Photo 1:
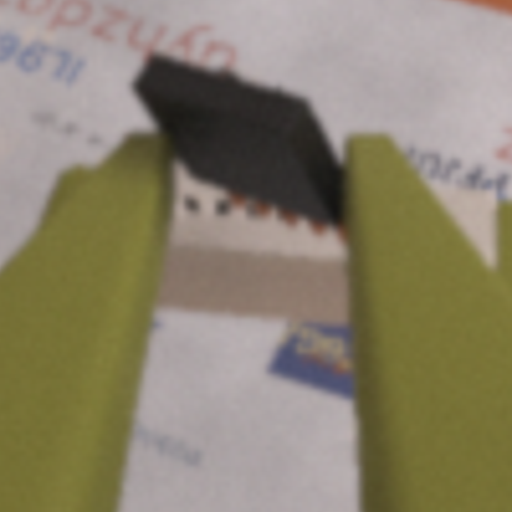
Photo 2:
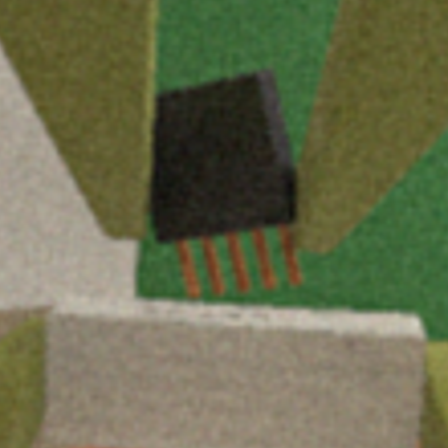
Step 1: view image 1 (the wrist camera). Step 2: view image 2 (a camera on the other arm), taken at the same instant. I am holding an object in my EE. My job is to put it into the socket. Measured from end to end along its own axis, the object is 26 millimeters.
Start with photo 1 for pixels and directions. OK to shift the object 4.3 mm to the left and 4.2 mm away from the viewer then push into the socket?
No. Tilt the object's back end 15.5° to the right and 3.5° toward the viewer, pivoting on its leading end. Twist it 22.9° anticlockwise, as seen from its back end. Then make that move, and guide it straight in.
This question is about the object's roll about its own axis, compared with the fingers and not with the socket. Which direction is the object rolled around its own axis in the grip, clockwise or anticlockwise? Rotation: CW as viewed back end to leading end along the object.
clockwise
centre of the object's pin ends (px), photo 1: (293, 223)
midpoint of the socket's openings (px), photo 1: (253, 209)
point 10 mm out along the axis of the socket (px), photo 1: (249, 164)
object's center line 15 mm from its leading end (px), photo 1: (250, 150)
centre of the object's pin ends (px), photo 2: (244, 291)
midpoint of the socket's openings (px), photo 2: (204, 313)
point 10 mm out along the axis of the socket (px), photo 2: (207, 234)
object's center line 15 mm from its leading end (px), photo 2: (216, 171)
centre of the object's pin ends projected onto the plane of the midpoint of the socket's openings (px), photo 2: (243, 322)
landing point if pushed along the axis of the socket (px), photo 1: (294, 239)
